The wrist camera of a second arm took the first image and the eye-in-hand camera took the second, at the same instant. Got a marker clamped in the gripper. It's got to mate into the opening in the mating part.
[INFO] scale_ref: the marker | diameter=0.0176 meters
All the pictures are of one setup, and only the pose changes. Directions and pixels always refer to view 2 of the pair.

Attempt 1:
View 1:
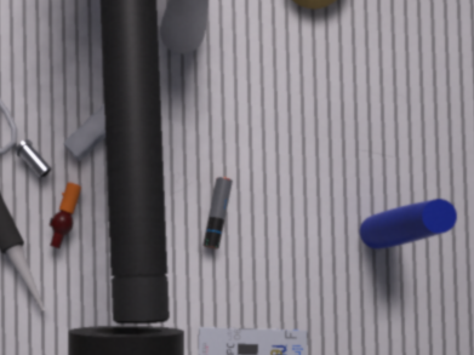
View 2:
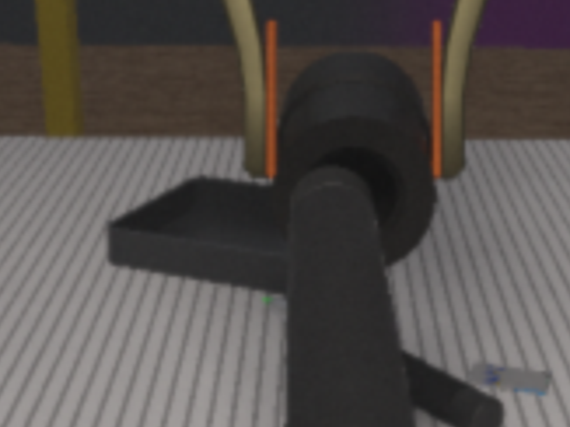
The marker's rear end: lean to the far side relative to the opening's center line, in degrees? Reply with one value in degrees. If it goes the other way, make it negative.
0
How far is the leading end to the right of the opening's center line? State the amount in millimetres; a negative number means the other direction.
-4.7
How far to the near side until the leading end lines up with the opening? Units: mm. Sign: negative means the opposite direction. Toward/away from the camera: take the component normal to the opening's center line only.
1.1
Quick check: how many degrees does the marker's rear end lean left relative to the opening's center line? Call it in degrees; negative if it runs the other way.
-2
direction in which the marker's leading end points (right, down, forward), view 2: [-0.03, -0.36, 0.93]
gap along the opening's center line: 2.5 mm

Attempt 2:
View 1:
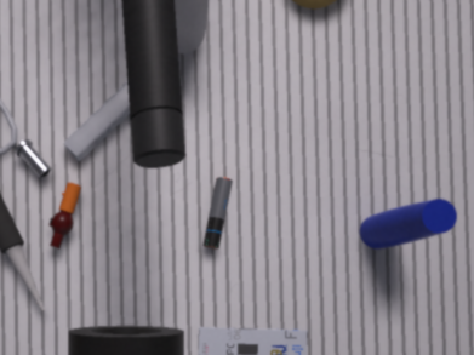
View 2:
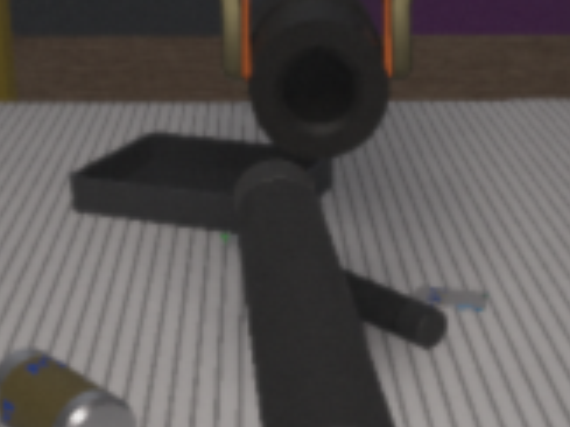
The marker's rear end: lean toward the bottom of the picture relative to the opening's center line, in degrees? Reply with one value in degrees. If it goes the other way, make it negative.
0
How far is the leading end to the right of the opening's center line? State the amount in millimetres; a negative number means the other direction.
-11.2
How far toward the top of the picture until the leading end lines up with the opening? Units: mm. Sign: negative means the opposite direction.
10.5
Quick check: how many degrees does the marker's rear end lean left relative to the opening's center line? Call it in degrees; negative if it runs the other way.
-4
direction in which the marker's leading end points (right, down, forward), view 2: [-0.11, -0.37, 0.92]
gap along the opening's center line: 55.3 mm

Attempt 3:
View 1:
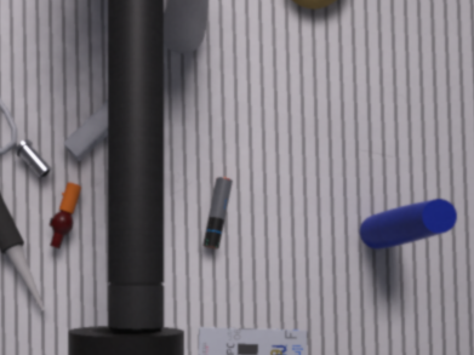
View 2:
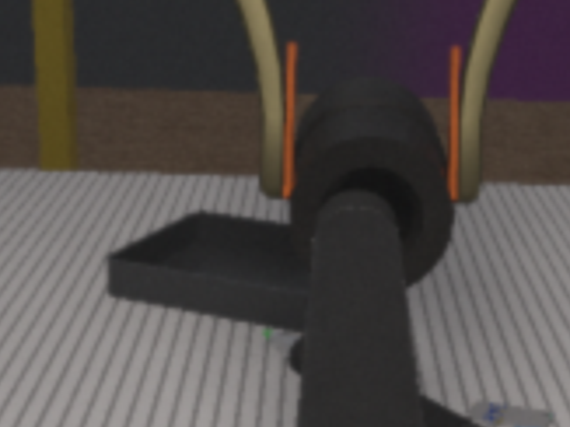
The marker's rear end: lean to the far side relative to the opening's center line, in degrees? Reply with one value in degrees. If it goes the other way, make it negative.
0
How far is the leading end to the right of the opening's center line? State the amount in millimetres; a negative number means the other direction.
-3.2
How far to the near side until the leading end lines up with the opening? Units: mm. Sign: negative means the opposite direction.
2.2
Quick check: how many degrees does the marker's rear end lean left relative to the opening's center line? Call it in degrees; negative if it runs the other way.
0
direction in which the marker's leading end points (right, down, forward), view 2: [0.01, -0.32, 0.95]
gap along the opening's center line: 0.1 mm

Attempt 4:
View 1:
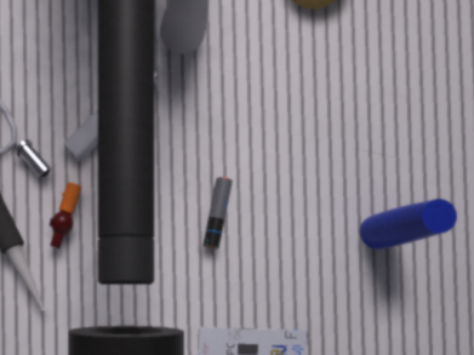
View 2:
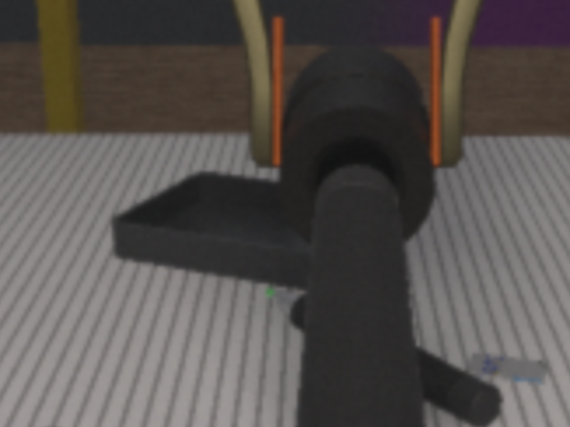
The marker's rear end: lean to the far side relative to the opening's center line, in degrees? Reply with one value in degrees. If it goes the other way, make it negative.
0
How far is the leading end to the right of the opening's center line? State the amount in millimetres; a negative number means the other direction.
0.0
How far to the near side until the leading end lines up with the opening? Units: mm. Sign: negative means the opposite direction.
0.0
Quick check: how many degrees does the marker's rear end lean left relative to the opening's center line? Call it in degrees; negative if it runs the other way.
0
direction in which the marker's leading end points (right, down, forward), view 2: [0.01, -0.36, 0.93]
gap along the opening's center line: 14.1 mm
